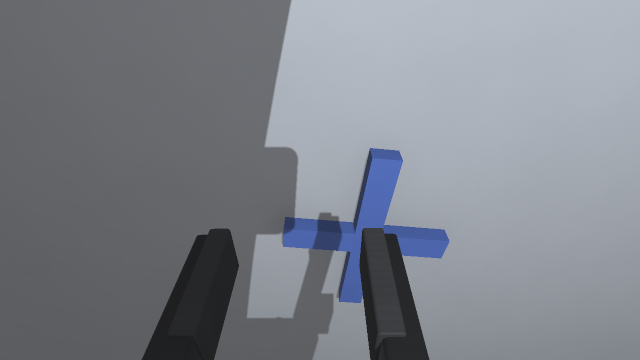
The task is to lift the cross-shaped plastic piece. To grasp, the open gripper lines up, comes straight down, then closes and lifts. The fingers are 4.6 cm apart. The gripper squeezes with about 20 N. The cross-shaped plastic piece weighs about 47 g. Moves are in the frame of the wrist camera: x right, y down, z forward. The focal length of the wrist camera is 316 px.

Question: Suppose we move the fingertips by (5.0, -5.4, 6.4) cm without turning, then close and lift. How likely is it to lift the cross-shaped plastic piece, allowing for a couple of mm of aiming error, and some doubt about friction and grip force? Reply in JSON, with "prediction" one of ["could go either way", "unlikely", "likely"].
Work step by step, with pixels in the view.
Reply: Open fingertips: (353, 129) and (434, 128)
Their height above the table: 0.6 cm
Way in: clear.
Between the pads: nothing. They close 0.7 cm to the side of it.
Answer: {"prediction": "unlikely"}

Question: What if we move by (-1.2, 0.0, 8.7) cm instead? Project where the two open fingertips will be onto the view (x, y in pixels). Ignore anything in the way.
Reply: (252, 218) and (323, 218)

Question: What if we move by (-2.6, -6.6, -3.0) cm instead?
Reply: (109, 29) and (278, 27)

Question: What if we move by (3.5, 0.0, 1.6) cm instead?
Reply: (328, 239) and (439, 239)

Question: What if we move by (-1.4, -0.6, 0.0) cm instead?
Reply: (197, 230) and (322, 230)

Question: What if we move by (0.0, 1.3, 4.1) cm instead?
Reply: (257, 256) and (350, 256)

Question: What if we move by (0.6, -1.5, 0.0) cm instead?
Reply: (252, 206) and (377, 205)

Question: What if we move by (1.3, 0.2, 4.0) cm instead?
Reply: (282, 234) and (376, 233)
